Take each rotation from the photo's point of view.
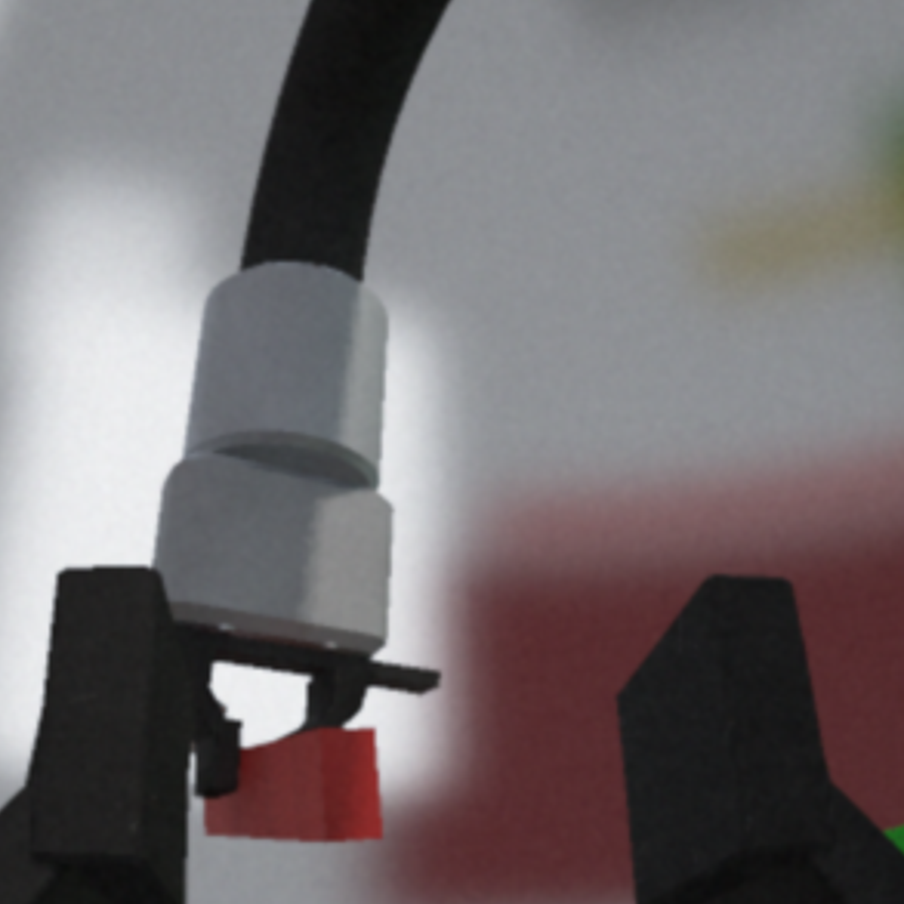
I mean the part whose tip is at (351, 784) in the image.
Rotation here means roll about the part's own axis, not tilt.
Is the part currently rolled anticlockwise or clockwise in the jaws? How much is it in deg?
Anticlockwise, 10°
